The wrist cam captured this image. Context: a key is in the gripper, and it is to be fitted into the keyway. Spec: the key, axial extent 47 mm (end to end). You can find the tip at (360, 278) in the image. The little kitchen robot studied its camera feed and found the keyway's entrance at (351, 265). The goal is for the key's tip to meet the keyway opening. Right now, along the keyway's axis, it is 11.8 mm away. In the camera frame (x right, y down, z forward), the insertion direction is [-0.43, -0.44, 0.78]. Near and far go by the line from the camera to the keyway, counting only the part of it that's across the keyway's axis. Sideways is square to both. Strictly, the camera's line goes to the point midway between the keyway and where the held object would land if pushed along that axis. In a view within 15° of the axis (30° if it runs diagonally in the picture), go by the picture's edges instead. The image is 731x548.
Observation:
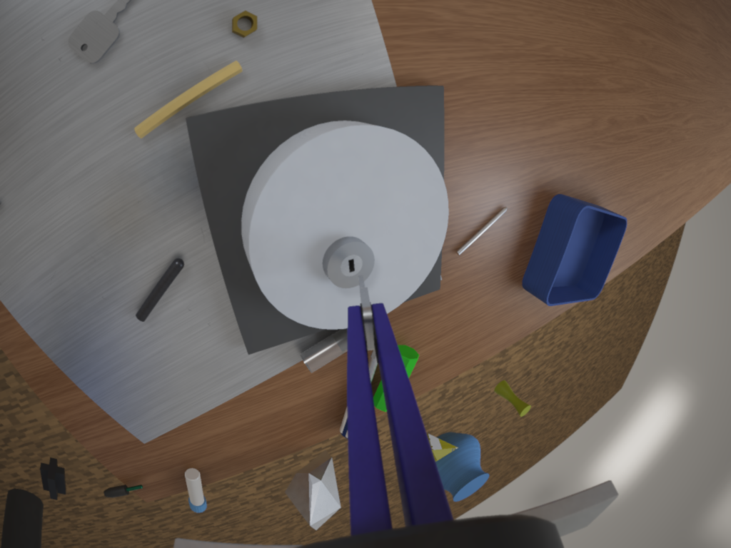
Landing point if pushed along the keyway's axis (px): (351, 268)
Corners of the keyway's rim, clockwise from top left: (348, 260), (353, 258), (354, 271), (349, 272)
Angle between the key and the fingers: 0°
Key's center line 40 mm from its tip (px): (367, 324)
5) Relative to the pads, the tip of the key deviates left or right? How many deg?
0°
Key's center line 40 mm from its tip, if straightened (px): (398, 318)
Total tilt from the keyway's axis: 21°
